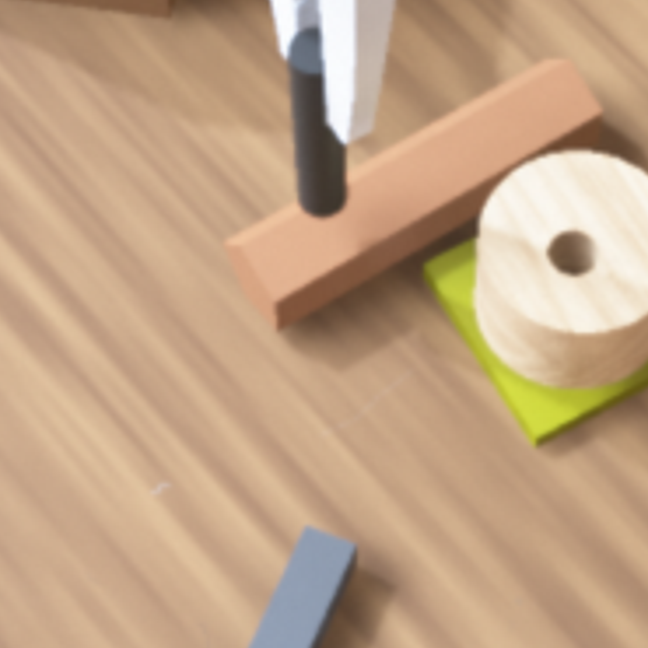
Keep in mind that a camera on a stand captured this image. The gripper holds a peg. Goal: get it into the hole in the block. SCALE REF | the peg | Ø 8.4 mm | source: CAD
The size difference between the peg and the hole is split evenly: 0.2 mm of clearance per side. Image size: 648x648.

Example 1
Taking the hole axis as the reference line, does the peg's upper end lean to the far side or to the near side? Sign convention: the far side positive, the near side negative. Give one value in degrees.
0
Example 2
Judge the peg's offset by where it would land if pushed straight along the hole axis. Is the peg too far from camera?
Yes
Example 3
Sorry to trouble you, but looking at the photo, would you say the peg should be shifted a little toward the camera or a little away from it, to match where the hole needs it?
toward
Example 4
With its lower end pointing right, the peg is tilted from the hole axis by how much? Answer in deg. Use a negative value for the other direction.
0
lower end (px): [322, 196]
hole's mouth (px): [573, 252]
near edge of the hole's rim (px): [572, 276]
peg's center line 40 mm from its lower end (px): [315, 64]
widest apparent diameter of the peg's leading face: 51 px
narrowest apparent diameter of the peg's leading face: 44 px
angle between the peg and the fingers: 1°
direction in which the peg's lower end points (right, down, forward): [-0.04, 0.51, 0.86]
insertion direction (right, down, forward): [-0.05, 0.51, 0.86]
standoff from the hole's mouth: 0.0010 m
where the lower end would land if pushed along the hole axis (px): [322, 199]
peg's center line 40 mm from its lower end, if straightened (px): [316, 64]
